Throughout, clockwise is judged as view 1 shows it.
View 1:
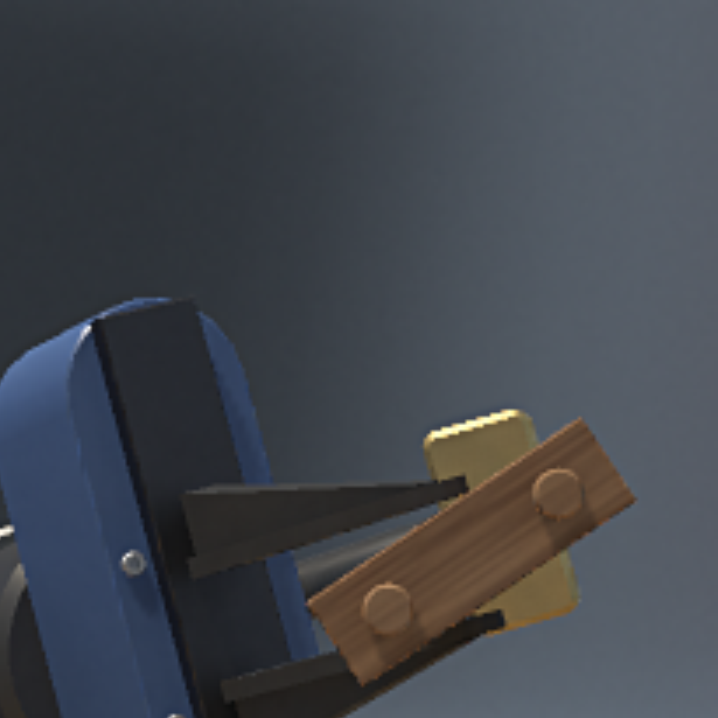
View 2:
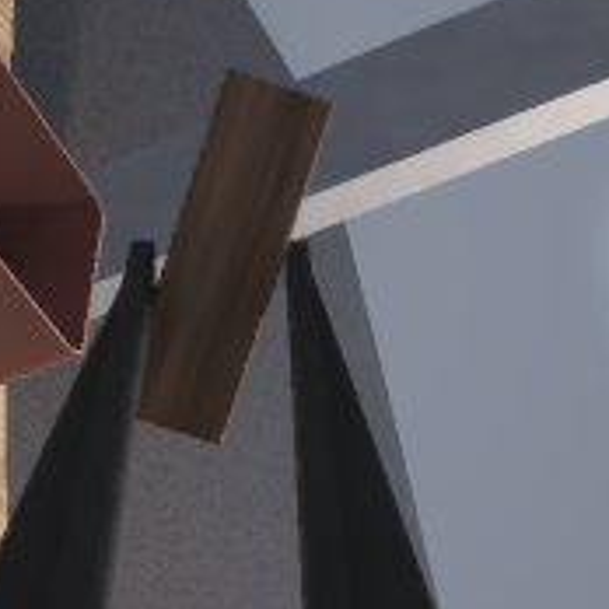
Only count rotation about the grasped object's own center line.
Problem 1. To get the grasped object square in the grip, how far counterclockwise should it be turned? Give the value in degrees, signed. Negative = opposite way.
-18.2
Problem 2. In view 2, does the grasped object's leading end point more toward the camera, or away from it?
Away
